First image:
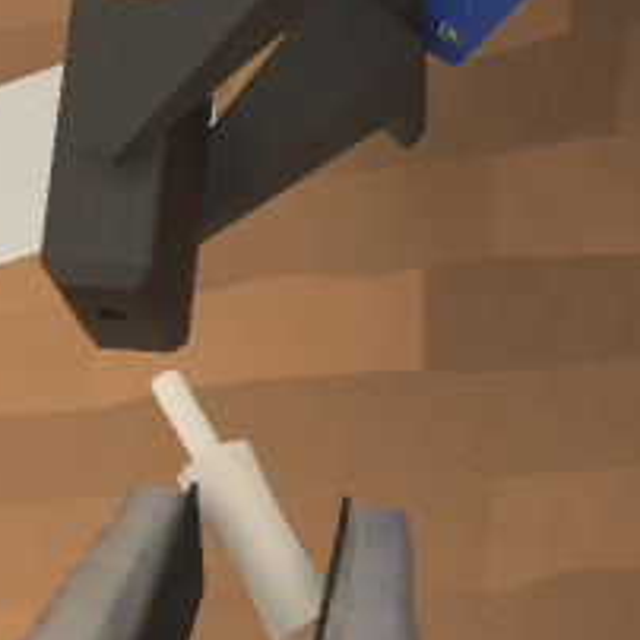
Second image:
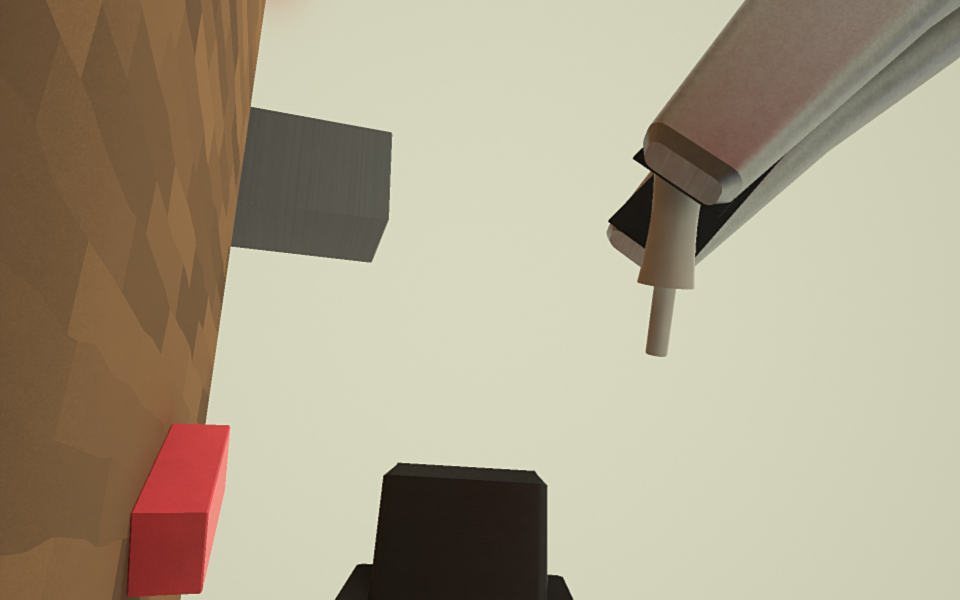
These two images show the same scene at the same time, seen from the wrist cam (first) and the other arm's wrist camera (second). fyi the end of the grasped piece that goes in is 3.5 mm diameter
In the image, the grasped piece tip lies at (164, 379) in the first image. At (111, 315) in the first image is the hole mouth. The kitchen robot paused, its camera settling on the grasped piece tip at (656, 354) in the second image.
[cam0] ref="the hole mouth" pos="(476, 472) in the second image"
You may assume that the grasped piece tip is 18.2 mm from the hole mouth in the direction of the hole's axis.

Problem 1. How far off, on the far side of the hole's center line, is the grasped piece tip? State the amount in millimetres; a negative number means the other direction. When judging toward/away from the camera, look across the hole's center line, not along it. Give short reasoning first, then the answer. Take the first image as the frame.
The first image: tip at (164, 379), hole at (111, 315)
The second image: tip at (656, 354), hole at (476, 472)
Let g be the gap along the axis, d the offset away from the first image's camera, and s the offset to the right in the first image
s ≈ 7.0 mm
In the first image it looks 6.0 mm out along the axis: 0.93 g + 0.36 d - 0.01 s = 6.0
In the second image it looks 28.3 mm across the axis (right is positive): -0.97 d - 0.23 s = 28.3
Solving: g = 18.5 mm, d = -30.8 mm
Final answer: -30.8
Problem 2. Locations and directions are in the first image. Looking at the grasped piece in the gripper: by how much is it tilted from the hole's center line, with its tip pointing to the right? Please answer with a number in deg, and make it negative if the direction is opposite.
-33
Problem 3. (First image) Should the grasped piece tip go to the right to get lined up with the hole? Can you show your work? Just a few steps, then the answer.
Tip at (164, 379), hole at (111, 315)
Gap along the axis ≈ 18.2 mm
Pushed straight in, it lands at (180, 227)
Its miss has a component of 59.3 px to the right
Scale that way ≈ 8.42 px/mm
Offset = 59.3 / 8.42 = 7.0 mm
Final answer: no
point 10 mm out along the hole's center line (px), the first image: (103, 386)
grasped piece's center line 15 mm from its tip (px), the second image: (668, 262)
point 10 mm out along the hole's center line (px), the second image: (479, 415)
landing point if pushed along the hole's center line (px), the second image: (664, 467)
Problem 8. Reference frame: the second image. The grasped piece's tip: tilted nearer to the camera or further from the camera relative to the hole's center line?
further
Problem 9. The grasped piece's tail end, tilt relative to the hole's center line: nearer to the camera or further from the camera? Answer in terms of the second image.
nearer
